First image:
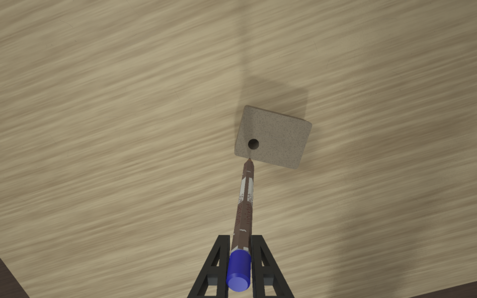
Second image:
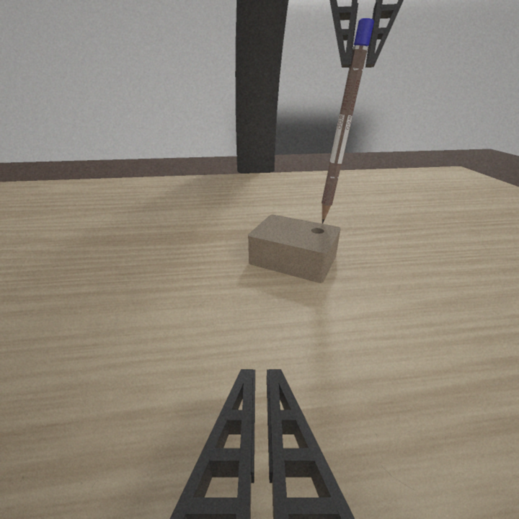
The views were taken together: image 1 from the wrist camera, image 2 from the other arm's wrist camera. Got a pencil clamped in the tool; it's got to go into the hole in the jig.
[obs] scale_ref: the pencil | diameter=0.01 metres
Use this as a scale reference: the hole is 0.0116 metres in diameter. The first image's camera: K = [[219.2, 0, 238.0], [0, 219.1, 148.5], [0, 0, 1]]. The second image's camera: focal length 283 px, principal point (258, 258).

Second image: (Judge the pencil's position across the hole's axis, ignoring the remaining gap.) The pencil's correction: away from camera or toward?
Toward the camera.
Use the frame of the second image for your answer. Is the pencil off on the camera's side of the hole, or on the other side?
the other side
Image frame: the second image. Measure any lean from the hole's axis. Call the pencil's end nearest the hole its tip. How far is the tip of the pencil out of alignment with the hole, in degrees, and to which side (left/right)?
5 degrees, left
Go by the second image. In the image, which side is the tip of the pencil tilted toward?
Left
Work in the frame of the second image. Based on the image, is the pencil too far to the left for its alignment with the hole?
No
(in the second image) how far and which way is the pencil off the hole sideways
3.4 mm right
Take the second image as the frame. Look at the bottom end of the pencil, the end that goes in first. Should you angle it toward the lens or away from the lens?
away
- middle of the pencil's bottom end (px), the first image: (249, 158)
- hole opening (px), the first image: (253, 144)
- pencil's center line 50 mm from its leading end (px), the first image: (247, 179)
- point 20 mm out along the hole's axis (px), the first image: (255, 149)
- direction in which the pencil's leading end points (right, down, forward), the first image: [0.08, -0.31, 0.95]
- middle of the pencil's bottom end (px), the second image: (322, 223)
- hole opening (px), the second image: (317, 230)
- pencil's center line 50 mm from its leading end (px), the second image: (334, 168)
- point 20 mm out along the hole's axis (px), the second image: (320, 209)
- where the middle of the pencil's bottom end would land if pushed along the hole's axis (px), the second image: (322, 224)
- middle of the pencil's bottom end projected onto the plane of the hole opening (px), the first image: (249, 158)
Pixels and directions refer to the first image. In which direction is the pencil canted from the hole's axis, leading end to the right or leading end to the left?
right
